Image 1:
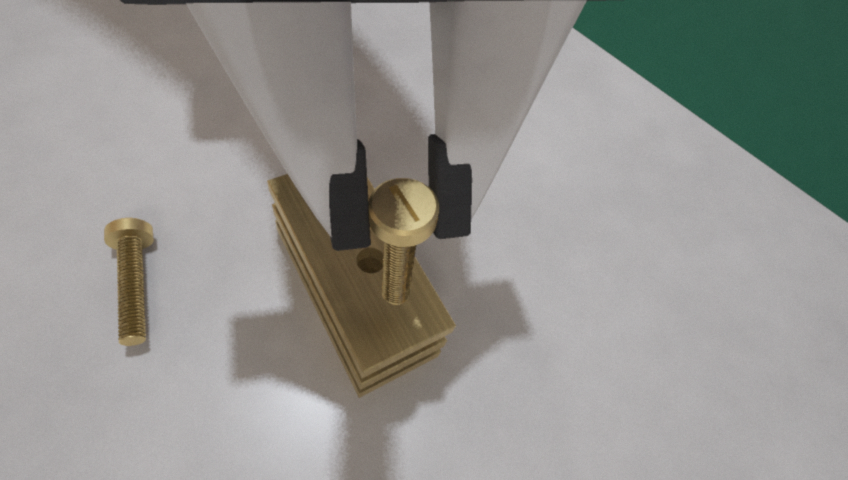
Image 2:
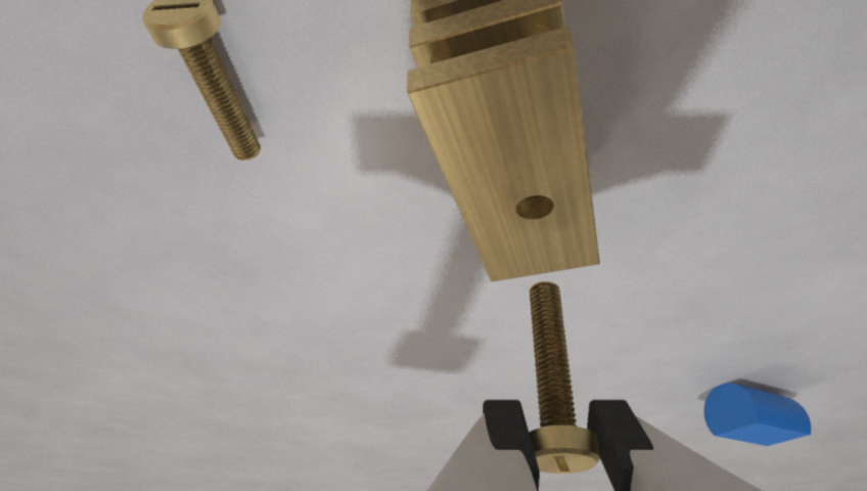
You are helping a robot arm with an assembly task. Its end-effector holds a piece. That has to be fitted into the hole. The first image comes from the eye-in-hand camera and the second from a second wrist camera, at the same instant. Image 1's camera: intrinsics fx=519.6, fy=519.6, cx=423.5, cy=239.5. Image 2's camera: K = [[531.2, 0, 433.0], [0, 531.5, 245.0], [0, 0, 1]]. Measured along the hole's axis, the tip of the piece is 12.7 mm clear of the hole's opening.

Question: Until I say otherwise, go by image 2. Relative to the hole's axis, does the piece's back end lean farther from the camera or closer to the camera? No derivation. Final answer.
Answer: Closer

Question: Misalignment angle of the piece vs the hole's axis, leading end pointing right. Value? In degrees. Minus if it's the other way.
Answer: +2

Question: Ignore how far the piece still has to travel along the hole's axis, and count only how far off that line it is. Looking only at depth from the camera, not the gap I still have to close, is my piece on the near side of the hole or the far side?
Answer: It's on the far side.

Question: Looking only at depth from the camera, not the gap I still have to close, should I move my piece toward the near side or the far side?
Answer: Toward the near side.
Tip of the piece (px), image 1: (395, 292)
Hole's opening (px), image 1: (370, 260)
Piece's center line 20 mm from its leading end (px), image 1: (398, 257)
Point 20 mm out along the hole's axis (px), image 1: (374, 228)
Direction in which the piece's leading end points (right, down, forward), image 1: [-0.09, 0.53, 0.85]
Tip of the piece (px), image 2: (544, 289)
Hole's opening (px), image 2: (534, 207)
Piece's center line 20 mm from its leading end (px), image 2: (551, 360)
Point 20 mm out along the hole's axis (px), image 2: (544, 277)
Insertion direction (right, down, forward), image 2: [0.00, -0.81, 0.58]
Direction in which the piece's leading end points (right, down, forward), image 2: [0.05, -0.78, 0.63]
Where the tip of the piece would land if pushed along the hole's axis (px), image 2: (538, 248)
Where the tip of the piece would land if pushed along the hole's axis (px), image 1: (391, 309)

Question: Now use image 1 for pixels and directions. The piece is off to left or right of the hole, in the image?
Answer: Right

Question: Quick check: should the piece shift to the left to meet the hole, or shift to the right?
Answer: It should shift to the left.

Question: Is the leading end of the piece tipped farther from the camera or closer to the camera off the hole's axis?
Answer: Closer

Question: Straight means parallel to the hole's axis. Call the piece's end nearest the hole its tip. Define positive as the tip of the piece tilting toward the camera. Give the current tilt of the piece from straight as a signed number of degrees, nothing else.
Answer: 2
